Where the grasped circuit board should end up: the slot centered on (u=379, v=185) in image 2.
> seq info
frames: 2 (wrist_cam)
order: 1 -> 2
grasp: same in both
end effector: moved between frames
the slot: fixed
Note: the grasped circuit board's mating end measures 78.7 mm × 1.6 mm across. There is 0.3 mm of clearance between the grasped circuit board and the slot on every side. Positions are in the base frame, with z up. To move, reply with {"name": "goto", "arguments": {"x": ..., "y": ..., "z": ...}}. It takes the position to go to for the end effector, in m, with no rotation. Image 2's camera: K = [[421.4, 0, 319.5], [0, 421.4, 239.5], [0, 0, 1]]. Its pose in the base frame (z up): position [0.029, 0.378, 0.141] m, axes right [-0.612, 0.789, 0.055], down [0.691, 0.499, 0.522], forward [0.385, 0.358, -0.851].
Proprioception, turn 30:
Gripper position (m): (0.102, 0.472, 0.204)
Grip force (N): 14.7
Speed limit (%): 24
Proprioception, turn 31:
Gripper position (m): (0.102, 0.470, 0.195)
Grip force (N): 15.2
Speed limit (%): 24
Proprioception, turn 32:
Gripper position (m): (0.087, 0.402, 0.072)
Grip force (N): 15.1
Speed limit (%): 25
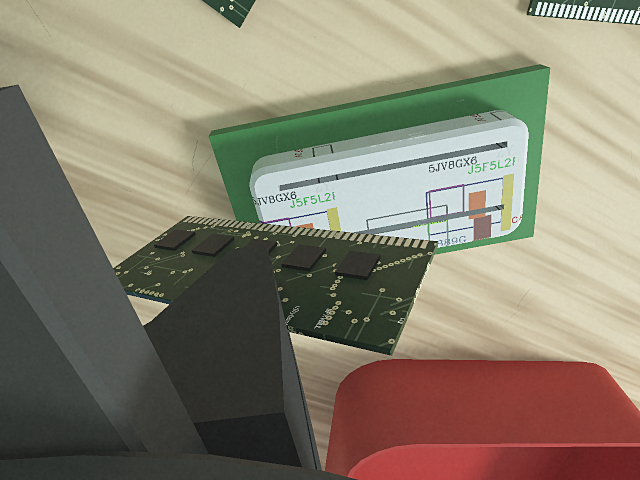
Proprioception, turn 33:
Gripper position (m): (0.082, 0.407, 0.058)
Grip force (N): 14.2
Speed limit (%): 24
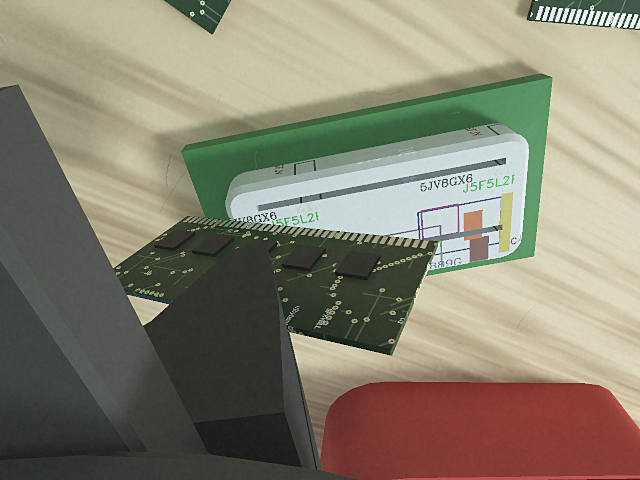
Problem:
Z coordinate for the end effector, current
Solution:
0.058 m
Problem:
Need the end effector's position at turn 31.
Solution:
(0.102, 0.470, 0.195)
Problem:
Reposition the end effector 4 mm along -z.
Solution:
{"name": "goto", "arguments": {"x": 0.082, "y": 0.407, "z": 0.054}}
